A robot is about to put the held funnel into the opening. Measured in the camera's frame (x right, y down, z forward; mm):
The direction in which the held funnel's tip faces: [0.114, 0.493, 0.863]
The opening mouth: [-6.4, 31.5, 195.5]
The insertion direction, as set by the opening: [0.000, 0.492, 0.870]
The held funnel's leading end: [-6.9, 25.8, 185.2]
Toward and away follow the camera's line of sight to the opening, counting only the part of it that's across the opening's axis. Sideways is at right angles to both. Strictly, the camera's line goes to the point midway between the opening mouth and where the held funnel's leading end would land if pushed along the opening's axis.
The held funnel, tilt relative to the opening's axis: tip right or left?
Right
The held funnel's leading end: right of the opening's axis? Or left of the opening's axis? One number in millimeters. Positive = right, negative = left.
-1
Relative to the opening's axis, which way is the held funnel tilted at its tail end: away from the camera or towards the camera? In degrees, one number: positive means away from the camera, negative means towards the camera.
1
